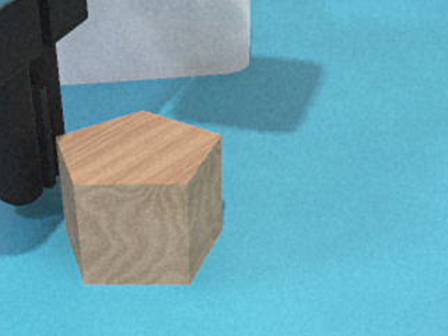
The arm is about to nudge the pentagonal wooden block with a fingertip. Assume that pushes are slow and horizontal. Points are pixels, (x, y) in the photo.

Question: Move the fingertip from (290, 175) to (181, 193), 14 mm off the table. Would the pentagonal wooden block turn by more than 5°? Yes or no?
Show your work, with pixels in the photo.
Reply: In the photo, it goes mostly left.
The center of mass is at (139, 197).
The push's line passes through the center of mass.
Pushing left, through the center of mass, slides it with almost no turn.
Answer: No
